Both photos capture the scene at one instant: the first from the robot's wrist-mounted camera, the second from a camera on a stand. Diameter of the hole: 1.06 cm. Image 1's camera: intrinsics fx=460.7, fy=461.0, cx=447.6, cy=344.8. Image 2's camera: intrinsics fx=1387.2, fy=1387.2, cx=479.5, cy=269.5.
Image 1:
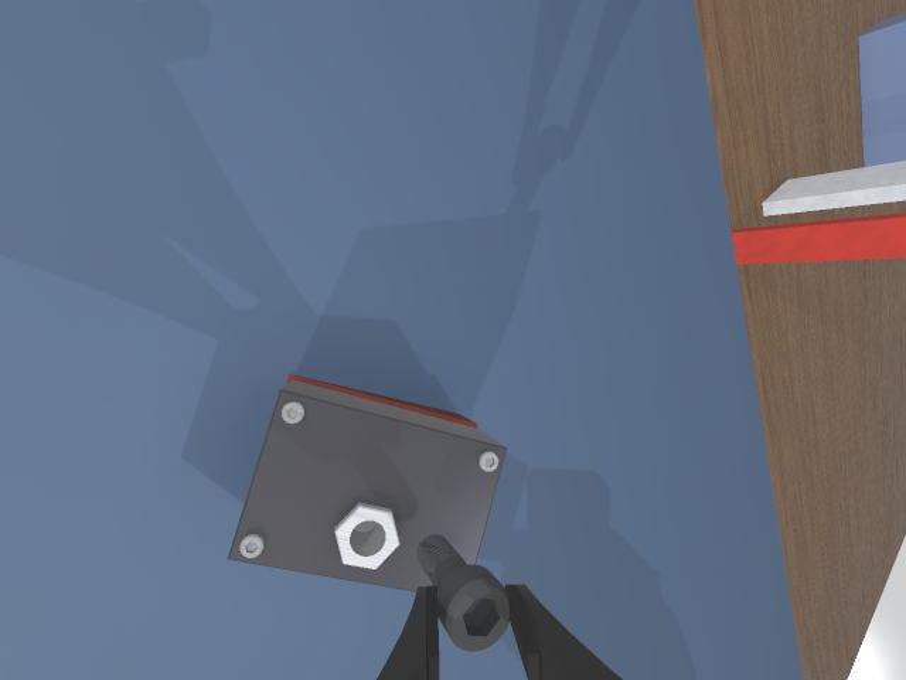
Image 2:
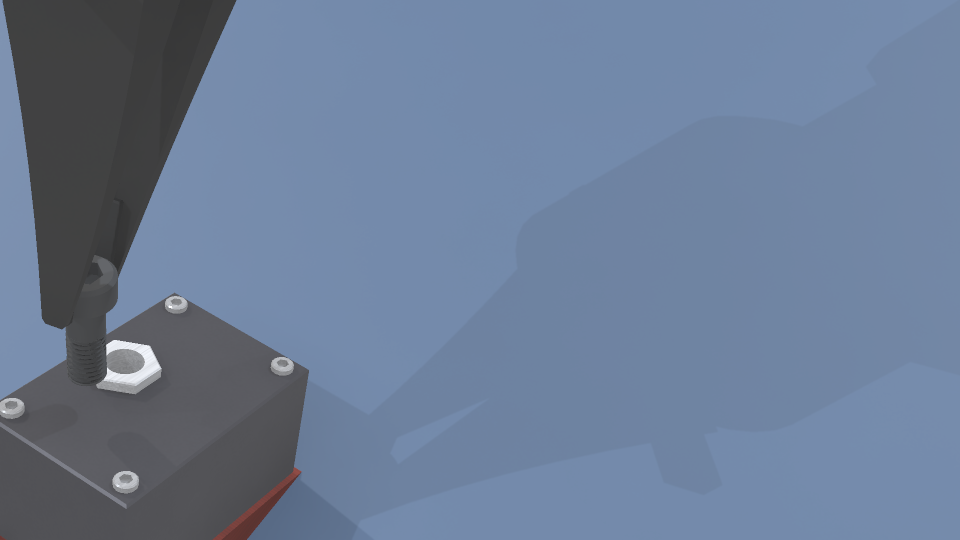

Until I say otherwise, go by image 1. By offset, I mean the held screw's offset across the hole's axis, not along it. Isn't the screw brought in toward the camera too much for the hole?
No

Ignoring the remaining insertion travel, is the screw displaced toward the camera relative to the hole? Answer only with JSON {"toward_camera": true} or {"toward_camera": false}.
{"toward_camera": false}

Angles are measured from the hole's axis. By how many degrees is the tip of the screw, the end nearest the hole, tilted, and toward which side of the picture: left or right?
6° to the left

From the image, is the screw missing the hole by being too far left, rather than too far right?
No

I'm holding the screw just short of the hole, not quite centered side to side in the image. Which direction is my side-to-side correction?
Leftward.
